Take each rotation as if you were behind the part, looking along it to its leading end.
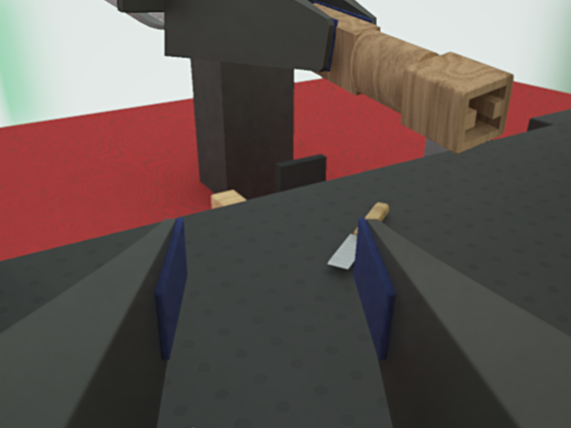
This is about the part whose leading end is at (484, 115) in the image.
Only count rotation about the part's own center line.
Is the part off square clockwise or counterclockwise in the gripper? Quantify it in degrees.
clockwise, 14°

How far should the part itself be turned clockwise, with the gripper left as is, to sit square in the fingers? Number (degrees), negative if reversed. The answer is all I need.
-14
